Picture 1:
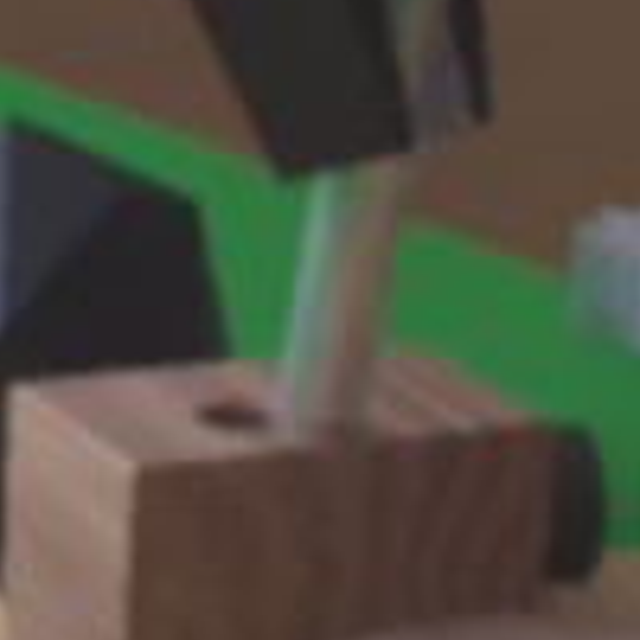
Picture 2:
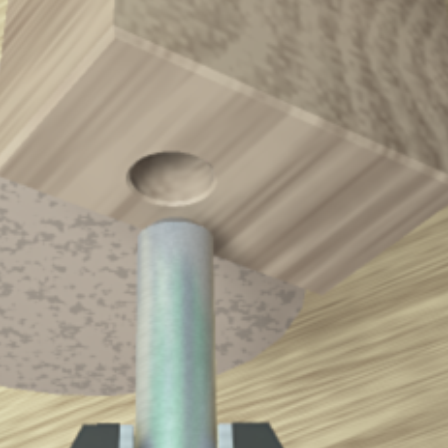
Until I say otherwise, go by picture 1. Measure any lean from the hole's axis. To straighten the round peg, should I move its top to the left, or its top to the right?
Top to the left
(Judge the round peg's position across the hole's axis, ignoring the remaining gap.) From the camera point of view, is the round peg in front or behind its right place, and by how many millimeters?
In front, 3 mm
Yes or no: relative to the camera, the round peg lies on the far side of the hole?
No
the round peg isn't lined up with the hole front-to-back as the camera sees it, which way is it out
forward, toward the camera
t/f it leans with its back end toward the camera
true
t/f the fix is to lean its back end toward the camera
false
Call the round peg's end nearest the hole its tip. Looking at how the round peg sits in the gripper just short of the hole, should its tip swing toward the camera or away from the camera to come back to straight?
Its tip should swing 2.4° toward the camera.
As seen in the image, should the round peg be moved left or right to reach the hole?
Left
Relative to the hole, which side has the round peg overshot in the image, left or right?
Right
